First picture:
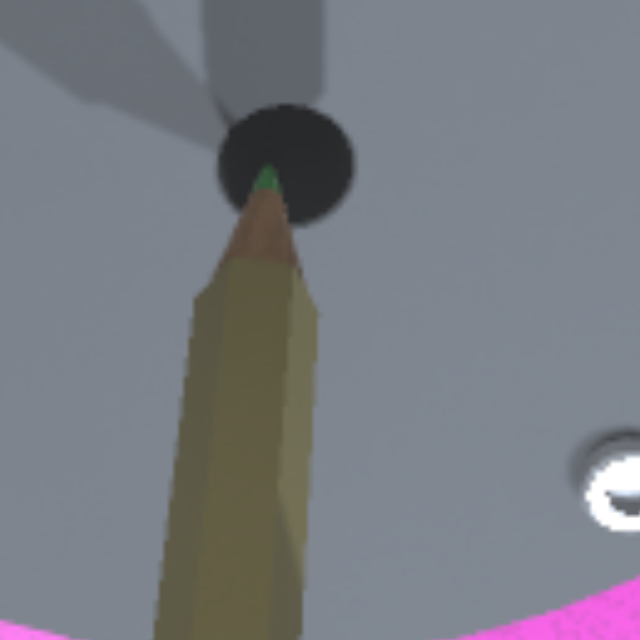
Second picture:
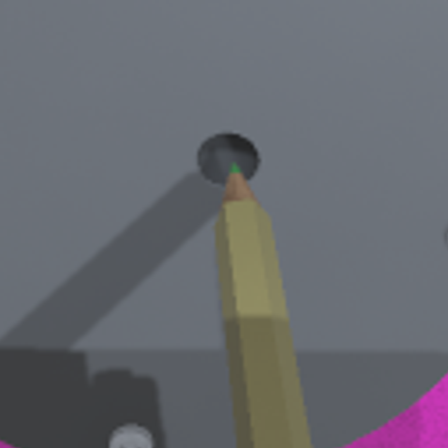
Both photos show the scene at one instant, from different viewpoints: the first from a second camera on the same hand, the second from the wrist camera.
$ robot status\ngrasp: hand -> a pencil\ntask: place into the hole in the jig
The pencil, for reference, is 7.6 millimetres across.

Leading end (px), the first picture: (268, 171)
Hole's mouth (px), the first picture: (285, 167)
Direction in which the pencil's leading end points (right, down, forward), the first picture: [0.13, -0.56, 0.82]
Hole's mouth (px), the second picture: (227, 161)
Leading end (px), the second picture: (234, 165)
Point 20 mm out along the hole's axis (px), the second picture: (219, 235)
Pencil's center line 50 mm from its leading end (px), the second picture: (265, 385)
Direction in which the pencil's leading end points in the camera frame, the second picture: [-0.20, -0.42, 0.88]
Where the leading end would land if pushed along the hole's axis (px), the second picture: (234, 165)
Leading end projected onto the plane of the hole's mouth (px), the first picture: (268, 169)

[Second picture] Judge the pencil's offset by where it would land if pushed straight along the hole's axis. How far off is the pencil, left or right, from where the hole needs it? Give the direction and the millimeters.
1.0 mm right

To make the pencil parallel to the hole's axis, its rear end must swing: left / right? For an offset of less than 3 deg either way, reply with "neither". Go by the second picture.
Left

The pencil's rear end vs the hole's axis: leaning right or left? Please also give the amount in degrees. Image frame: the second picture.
Right, 7 deg

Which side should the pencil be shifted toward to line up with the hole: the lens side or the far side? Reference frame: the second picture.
the lens side

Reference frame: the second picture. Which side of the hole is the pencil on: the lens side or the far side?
the far side
